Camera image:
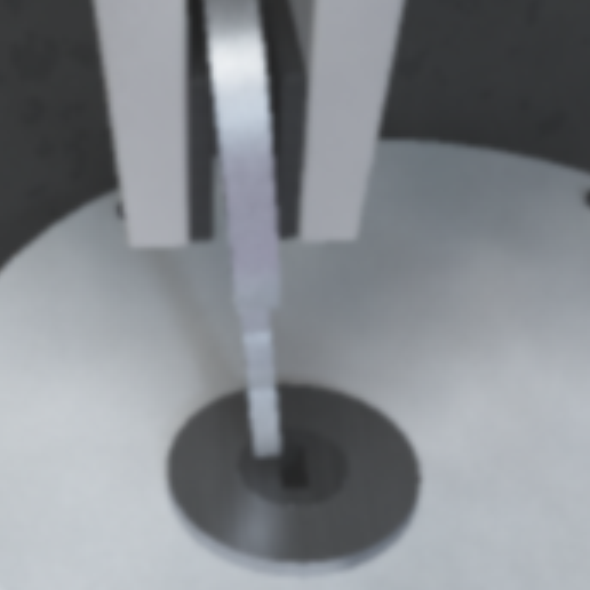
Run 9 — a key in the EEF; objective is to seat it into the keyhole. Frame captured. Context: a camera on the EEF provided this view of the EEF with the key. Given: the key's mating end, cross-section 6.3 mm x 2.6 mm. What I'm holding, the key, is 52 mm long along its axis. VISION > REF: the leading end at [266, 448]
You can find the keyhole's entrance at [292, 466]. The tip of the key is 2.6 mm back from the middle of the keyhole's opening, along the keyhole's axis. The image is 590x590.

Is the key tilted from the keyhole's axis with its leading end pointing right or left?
Right
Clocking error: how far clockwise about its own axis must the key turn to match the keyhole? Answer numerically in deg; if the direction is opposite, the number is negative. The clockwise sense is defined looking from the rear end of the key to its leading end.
+1.0
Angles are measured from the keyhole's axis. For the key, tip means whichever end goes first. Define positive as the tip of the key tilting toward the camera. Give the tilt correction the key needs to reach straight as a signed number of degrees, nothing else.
1.8
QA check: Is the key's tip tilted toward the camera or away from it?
The tip is tilted 1.8° away from the camera.
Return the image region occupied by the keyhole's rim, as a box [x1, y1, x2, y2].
[276, 444, 309, 489]
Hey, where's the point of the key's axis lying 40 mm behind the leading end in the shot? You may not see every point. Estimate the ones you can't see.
[237, 109]
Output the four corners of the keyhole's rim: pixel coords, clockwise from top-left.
[276, 445], [304, 444], [309, 488], [281, 489]
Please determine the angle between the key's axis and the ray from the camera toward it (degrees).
44.7°
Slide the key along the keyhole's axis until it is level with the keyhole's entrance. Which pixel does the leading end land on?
[265, 466]
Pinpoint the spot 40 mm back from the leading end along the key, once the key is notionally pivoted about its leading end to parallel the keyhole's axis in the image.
[287, 101]
